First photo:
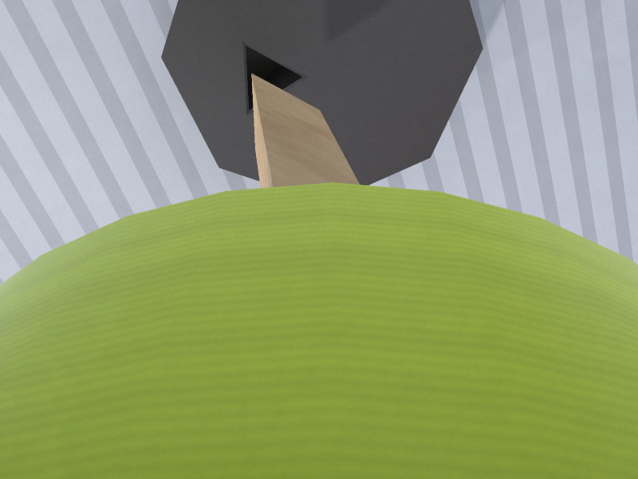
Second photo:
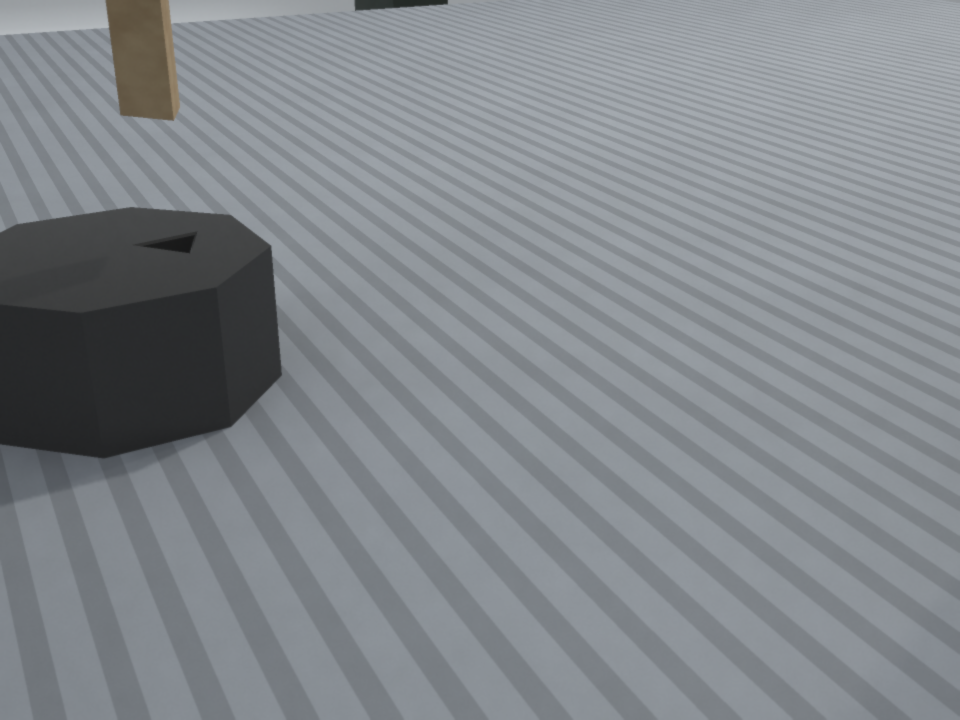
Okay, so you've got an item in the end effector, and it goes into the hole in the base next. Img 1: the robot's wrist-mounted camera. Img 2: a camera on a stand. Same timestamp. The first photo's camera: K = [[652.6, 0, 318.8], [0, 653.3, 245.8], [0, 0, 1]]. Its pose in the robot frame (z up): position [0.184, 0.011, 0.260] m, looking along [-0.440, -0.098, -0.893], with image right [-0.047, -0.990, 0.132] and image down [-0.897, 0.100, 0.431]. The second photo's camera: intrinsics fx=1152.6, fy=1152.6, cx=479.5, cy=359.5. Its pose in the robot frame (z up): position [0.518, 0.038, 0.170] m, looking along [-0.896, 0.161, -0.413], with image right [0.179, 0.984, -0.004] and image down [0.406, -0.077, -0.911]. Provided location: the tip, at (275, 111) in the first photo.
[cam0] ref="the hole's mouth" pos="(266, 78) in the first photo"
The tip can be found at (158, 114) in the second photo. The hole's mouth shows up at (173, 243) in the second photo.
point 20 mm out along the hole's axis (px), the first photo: (270, 92)
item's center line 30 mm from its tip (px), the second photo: (146, 16)
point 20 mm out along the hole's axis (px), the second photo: (166, 184)
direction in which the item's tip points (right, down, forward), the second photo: [0.00, 0.91, 0.42]
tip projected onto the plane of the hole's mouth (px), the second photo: (173, 243)
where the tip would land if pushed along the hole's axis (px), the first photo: (266, 78)
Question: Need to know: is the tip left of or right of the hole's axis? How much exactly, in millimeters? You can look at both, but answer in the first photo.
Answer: 0.0 mm
